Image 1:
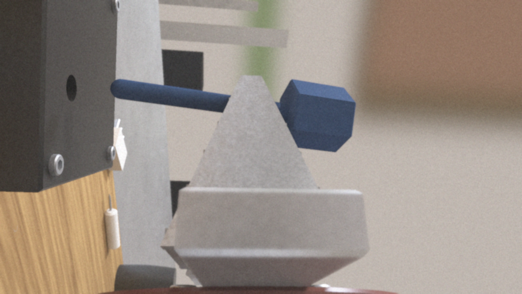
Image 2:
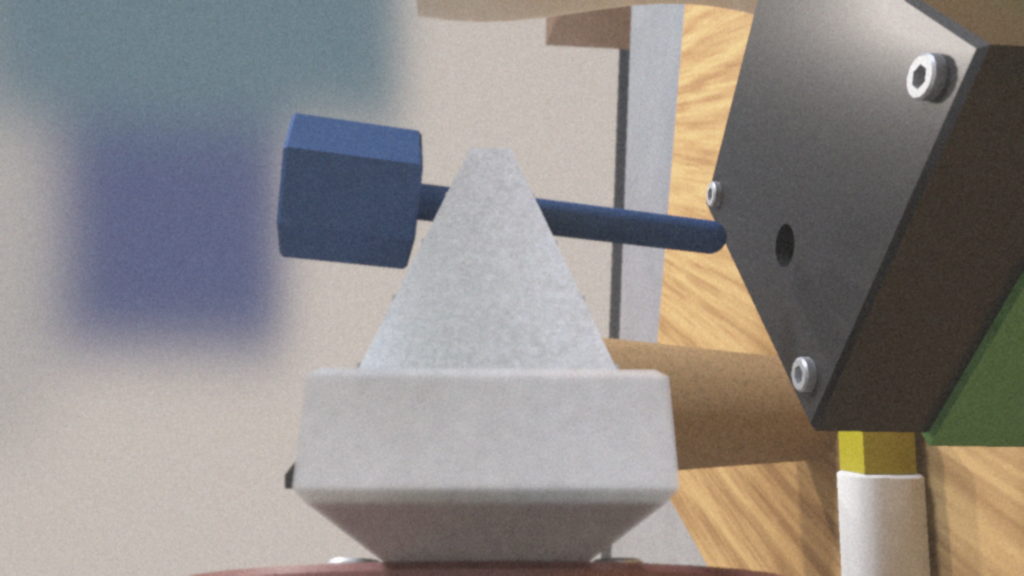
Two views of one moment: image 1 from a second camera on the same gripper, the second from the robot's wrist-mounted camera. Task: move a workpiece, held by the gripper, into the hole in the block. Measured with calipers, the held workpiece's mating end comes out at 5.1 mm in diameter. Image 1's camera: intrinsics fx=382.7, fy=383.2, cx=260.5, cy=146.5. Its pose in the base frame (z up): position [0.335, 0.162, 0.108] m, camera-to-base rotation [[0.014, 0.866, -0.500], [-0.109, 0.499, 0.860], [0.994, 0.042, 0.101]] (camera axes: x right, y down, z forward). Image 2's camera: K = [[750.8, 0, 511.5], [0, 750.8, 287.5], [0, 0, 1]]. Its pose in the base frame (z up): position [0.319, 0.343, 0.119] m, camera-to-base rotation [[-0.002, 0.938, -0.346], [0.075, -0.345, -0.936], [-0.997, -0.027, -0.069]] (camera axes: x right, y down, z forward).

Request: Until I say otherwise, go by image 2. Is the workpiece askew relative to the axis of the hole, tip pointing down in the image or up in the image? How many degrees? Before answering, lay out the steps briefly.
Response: Tip at (724, 238)
50 mm back along its center line: (393, 198)
If it were straight, that would be at (392, 228)
The difference has a component of 28.6 px up in the image
At about 7.05 px/mm, that's 28.6 / 7.05 = 4.1 mm
Its rear end leans asin(4.1 / 50) = 5° that way, so its tip points down in the image
Answer: down, 5°

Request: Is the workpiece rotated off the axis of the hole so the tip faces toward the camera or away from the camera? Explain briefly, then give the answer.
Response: If it were straight, the workpiece would be seen about 70° from end-on
It's seen about 62° from end-on
Its rear end leans 70 - 62 = 8° toward the camera, so its tip points away from the camera
Answer: away

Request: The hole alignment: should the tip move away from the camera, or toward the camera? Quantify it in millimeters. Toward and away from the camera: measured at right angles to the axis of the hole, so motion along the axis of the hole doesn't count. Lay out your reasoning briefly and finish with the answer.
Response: Image 2: tip at (724, 238), hole at (784, 245)
Image 1: tip at (110, 87), hole at (71, 88)
Let g be the gap along the axis, d the offset away from image 2's camera, and s the offset downward in image 2
s ≈ -0.7 mm
In image 2 it looks 8.7 mm out along the axis: 0.91 g + 0.4 d = 8.7
In image 1 it looks -0.7 mm across the axis (down is positive): -0.88 d + 0.47 s = -0.7
Solving: g = 9.4 mm, d = 0.4 mm
Answer: toward, 0.4 mm

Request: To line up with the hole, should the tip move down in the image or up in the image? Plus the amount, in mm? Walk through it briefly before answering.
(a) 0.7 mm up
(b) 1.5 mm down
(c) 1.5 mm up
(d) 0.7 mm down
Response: Tip at (724, 238), hole at (784, 245)
Gap along the axis ≈ 9.3 mm
Pushed straight in, it lands at (783, 240)
Its miss has a component of 4.7 px up in the image
Scale that way ≈ 6.57 px/mm
Offset = 4.7 / 6.57 = 0.7 mm
Answer: d
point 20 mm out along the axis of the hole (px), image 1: (153, 92)
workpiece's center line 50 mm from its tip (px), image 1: (295, 113)
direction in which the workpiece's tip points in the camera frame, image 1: [-0.96, -0.11, -0.25]
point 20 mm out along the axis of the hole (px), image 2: (655, 241)
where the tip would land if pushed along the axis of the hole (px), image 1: (72, 85)
